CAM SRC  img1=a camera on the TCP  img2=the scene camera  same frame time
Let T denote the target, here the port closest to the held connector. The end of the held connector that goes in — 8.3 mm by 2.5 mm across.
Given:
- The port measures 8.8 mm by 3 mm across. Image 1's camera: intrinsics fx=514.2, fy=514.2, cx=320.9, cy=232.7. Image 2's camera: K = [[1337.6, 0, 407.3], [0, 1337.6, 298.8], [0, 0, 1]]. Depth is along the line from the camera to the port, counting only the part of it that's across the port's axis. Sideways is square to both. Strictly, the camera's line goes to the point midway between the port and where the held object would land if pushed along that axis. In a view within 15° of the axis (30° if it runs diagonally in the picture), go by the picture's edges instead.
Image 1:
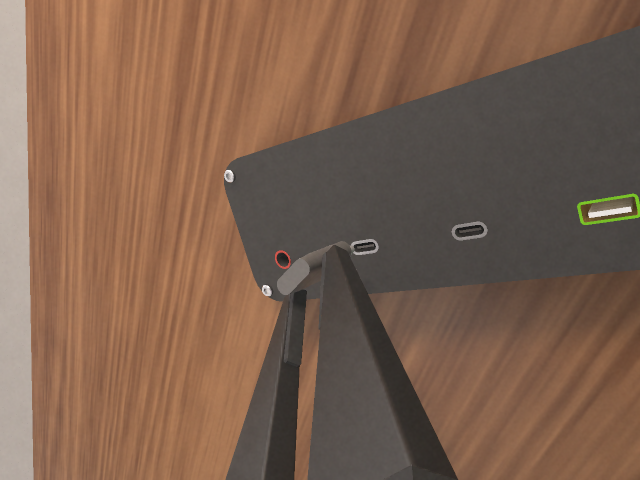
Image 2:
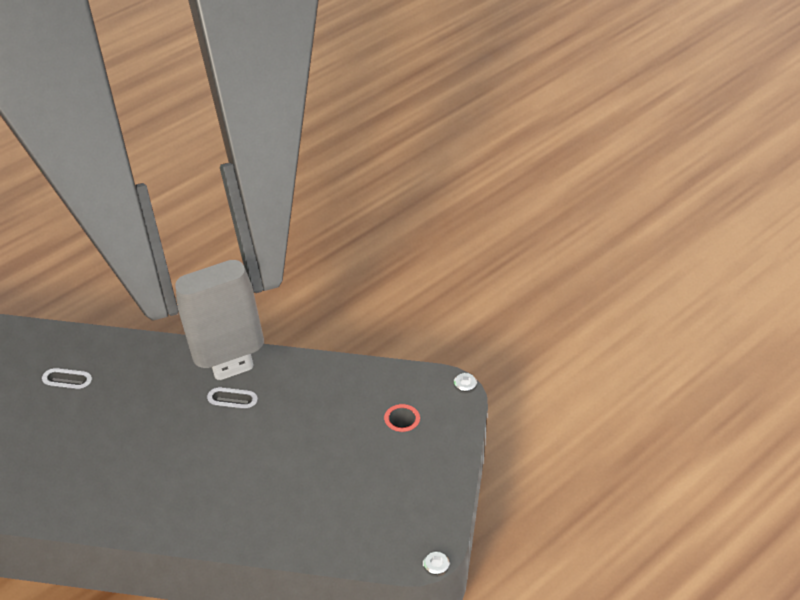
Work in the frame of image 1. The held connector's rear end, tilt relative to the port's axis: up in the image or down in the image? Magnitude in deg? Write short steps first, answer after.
Tip at (345,254)
20 mm back along its center line: (312,268)
If it were straight, that would be at (312,276)
The difference has a component of 6.5 px up in the image
At about 3.44 px/mm, that's 6.5 / 3.44 = 1.9 mm
Its rear end leans asin(1.9 / 20) = 5° that way, so its tip points down in the image
Final answer: Up, 5°
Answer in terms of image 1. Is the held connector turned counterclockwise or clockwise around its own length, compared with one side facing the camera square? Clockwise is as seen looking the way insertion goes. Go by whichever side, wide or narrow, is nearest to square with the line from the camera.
Counterclockwise
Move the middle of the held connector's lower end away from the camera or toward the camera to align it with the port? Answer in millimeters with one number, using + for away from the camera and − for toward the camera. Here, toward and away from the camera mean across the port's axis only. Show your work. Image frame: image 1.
Image 1: tip at (345,254), port at (364,247)
Image 2: tip at (234,370), port at (232,397)
Let g be the gap along the axis, d the offset away from image 1's camera, and s the offset downward in image 1
s ≈ -1.4 mm
In image 1 it looks 6.3 mm out along the axis: 0.56 g + 0.83 d + 0.01 s = 6.3
In image 2 it looks 1.1 mm across the axis (right is positive): 1.0 d - 0.03 s = 1.1
Solving: g = 9.7 mm, d = 1.1 mm
Final answer: -1.1
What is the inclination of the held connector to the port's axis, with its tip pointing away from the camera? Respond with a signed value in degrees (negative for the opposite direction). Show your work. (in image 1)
Tip at (345,254)
20 mm back along its center line: (312,268)
If it were straight, that would be at (312,276)
The difference has a component of 4.3 px toward the camera
At about 2.61 px/mm, that's 4.3 / 2.61 = 1.6 mm
Its rear end leans asin(1.6 / 20) = 5° that way, so its tip points away from the camera
Final answer: 5
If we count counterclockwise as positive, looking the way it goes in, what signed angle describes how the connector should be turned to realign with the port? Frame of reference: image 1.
-30°
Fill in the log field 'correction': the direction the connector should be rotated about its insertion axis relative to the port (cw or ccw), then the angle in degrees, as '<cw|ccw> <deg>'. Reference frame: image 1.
cw 30
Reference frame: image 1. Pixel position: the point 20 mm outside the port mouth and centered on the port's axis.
(334,267)
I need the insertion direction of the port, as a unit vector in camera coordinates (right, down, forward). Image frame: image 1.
[0.53, -0.29, 0.79]
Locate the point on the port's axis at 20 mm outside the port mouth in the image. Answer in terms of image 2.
(223,331)
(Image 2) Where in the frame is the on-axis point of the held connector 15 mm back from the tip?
(222,325)
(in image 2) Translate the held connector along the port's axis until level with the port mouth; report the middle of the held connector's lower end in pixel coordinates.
(237,401)
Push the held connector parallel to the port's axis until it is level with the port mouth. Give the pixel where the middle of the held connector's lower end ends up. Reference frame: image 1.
(360,245)
